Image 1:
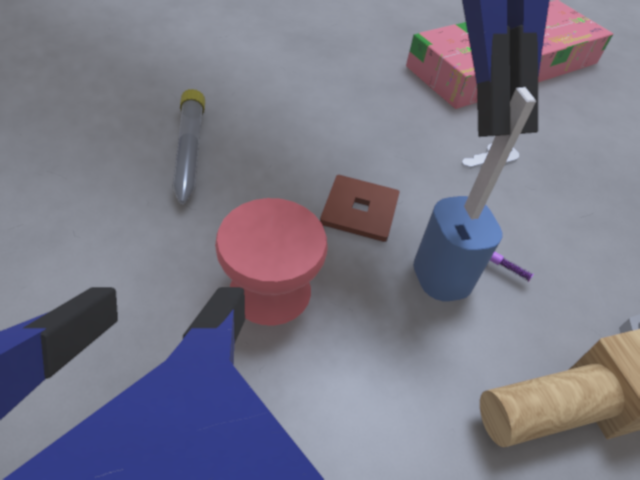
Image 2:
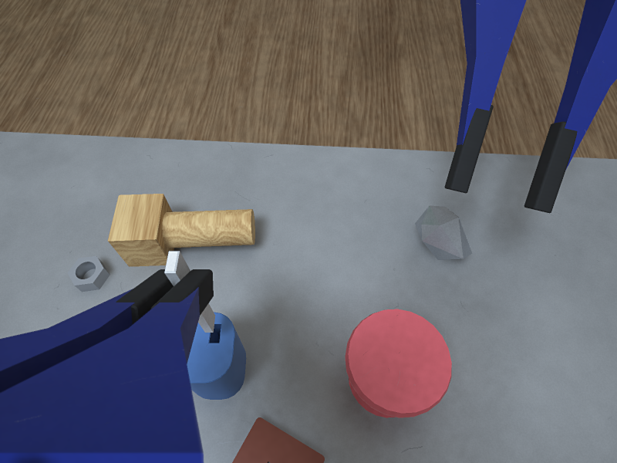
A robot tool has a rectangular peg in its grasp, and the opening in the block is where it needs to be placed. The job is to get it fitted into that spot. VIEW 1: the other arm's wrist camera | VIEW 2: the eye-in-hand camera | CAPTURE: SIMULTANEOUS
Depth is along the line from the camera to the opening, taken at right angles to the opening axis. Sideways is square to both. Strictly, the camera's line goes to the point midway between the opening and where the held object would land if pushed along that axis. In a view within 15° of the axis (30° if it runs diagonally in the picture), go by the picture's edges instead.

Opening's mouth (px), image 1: (462, 232)
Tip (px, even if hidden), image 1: (470, 213)
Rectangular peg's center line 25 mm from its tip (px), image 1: (489, 173)
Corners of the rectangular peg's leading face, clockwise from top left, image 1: (464, 207), (470, 207), (476, 218), (471, 219)
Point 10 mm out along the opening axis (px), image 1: (469, 218)
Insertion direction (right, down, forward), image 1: [-0.09, 0.64, 0.76]
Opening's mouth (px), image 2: (215, 333)
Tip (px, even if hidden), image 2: (210, 324)
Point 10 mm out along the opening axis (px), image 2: (211, 326)
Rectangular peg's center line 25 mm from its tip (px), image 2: (198, 304)
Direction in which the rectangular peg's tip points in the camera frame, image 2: [0.00, 0.52, 0.85]
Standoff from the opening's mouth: 13.4 mm
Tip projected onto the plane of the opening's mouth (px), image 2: (216, 333)
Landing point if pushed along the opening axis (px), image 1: (461, 232)
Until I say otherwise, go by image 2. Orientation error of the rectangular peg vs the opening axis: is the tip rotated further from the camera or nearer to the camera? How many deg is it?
0°
